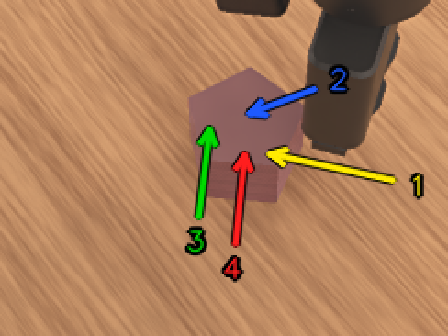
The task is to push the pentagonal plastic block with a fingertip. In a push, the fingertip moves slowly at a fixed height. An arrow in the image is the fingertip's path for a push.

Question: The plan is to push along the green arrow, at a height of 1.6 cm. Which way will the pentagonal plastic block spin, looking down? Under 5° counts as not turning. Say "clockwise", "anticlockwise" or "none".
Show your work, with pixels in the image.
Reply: The push goes from (199, 216) to (209, 129).
In the image, it goes mostly up.
The center of mass is at (245, 138).
The push's line passes left of the center of mass.
Pushing up, left of the center of mass, turns it clockwise.
Answer: clockwise
